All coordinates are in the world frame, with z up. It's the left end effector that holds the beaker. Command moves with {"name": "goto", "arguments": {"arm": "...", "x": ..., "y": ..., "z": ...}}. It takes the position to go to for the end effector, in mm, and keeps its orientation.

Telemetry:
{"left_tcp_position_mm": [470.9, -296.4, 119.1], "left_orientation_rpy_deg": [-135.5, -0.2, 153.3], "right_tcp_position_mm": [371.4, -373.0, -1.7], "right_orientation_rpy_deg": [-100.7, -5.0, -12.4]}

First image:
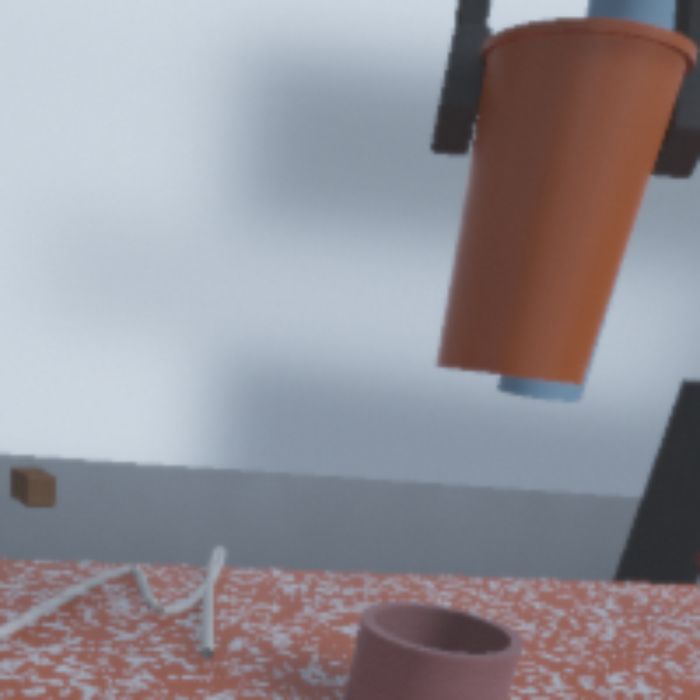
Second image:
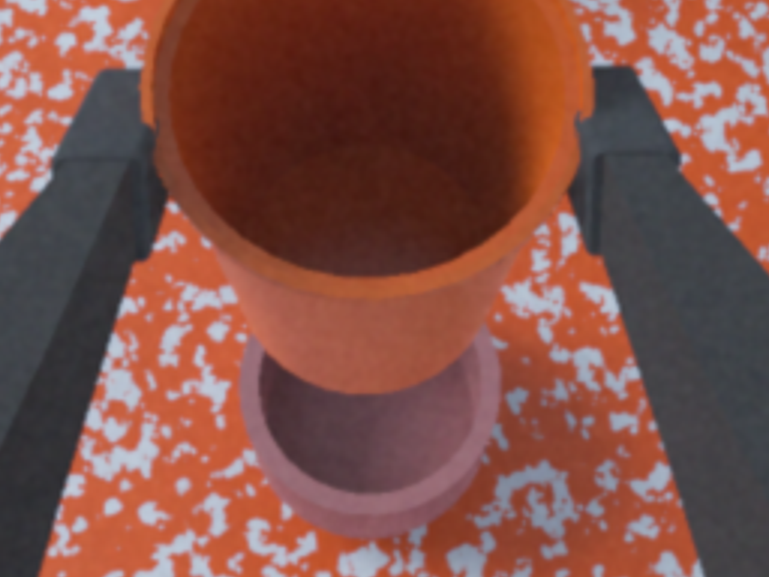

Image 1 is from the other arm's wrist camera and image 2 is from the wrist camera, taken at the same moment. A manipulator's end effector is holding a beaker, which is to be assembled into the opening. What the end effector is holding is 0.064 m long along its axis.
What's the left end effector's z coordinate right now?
119.1
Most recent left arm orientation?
[-135.5, -0.2, 153.3]
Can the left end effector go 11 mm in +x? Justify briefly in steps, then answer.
Now at [470.9, -296.4, 119.1]
Move by [11.0, 0.0, 0.0]
x: 470.9 + 11.0 = 481.9
y: -296.4 + 0.0 = -296.4
z: 119.1 + 0.0 = 119.1
=> {"name": "goto", "arguments": {"arm": "left", "x": 481.9, "y": -296.4, "z": 119.1}}
